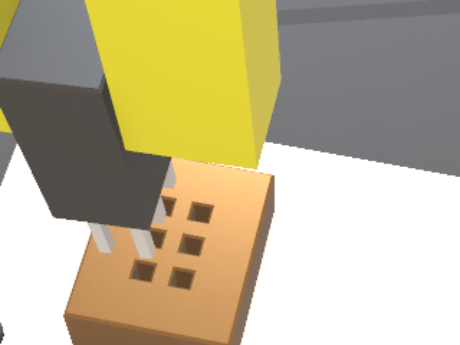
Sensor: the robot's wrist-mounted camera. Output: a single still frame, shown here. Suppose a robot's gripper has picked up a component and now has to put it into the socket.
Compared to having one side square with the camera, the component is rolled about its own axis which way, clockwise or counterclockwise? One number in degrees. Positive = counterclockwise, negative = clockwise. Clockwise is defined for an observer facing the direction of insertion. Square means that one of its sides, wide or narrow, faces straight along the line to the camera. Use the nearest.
-32
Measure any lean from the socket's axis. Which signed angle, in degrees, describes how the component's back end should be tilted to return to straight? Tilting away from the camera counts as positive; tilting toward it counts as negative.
-2°
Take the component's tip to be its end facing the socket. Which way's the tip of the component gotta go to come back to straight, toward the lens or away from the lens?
Away
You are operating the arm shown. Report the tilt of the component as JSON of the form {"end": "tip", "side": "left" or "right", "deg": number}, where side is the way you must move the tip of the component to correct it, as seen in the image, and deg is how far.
{"end": "tip", "side": "left", "deg": 6}
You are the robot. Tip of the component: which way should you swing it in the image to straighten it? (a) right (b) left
b
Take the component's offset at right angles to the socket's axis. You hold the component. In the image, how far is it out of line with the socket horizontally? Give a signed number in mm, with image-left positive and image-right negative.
+3.6 mm
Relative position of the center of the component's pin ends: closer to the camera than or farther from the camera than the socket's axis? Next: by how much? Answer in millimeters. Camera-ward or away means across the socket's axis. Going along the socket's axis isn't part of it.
1.6 mm closer
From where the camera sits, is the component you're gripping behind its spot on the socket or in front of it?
In front
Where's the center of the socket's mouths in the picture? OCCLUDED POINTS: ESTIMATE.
(172, 241)
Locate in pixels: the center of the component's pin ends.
(138, 214)
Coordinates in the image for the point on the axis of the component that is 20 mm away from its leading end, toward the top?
(101, 110)
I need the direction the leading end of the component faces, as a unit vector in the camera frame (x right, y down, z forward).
[0.07, 0.46, 0.89]
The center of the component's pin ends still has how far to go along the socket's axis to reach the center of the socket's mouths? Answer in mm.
9.8 mm
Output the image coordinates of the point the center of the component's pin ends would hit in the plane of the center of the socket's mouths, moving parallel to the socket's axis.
(146, 256)
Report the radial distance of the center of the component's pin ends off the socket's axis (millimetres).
4.0
